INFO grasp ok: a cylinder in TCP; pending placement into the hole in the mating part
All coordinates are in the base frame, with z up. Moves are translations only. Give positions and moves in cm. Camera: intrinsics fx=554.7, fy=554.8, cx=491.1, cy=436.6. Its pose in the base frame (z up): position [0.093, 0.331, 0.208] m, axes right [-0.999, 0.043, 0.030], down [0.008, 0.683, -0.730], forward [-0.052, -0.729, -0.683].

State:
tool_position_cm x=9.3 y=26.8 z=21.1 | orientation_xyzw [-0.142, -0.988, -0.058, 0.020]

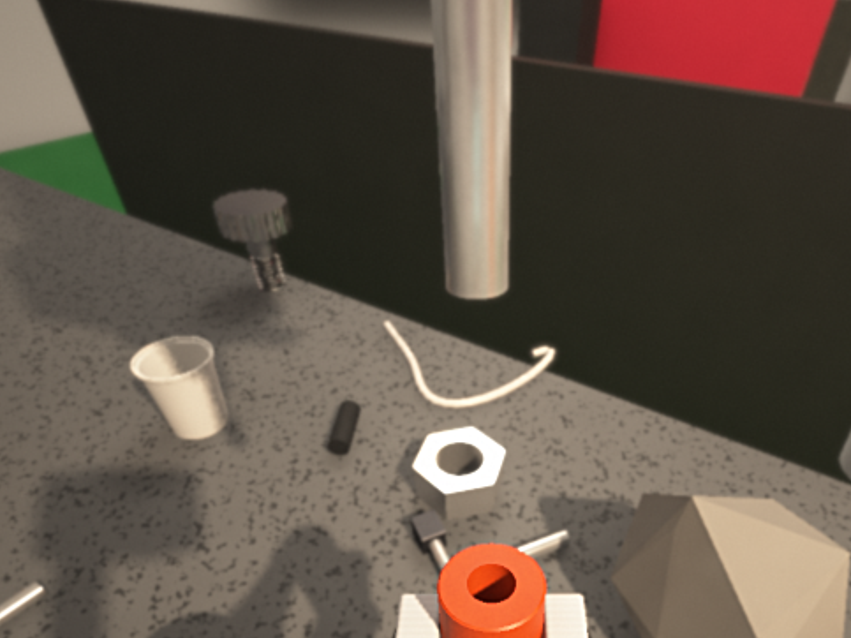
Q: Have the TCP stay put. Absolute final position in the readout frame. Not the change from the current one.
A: x=9.3 y=26.8 z=21.1
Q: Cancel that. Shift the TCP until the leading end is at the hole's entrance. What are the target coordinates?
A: x=9.0 y=27.4 z=15.8
